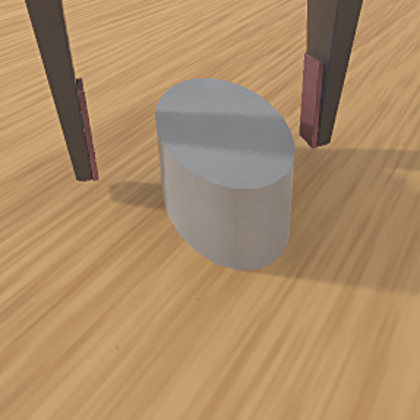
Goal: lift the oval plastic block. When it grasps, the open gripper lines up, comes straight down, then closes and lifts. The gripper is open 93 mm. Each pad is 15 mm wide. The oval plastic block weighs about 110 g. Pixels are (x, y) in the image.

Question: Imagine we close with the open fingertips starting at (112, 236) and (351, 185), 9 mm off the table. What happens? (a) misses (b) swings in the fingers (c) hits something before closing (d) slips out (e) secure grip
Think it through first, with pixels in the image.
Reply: Way in: clear.
The fingers overlap it by 23 mm from their tips.
Width at the pads: 44 mm
Once gripped, the pads press on it about 10° from head-on.
Weight: about 110 g
Center of mass: (221, 159), 25 mm horizontally from the middle of where it's gripped
The pads can hold that.
Answer: e
